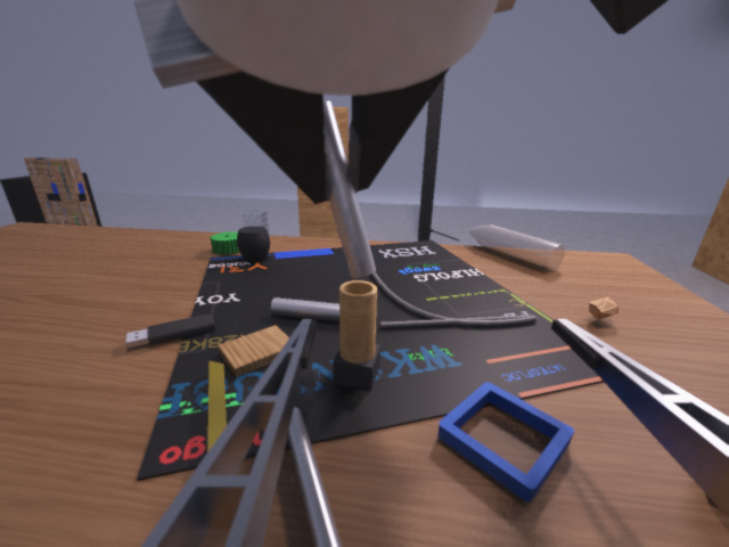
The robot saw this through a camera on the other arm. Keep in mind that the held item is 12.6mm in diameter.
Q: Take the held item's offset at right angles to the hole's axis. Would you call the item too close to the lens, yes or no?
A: Yes
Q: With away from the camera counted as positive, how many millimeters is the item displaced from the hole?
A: -4.3 mm
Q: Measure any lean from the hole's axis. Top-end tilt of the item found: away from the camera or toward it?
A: The top end is tilted 4.2° away from the camera.
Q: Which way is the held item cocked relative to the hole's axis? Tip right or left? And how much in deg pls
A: Right, 15.7°
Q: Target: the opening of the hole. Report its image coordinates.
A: (358,288)
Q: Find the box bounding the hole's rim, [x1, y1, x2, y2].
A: [343, 282, 372, 294]
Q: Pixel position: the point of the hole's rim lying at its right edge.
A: (372,288)
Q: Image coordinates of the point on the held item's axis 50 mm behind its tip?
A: (334,169)
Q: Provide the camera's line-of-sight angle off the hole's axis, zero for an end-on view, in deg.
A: 65.0°
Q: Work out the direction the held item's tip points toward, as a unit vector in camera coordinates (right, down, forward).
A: [0.26, 0.91, 0.32]
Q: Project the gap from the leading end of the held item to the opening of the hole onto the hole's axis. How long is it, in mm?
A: 10.4 mm
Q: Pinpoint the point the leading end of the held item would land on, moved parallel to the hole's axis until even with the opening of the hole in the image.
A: (363,291)
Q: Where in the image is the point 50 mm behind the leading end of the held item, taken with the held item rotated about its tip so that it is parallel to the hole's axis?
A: (365,165)
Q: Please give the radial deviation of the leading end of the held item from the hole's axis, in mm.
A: 5.0 mm
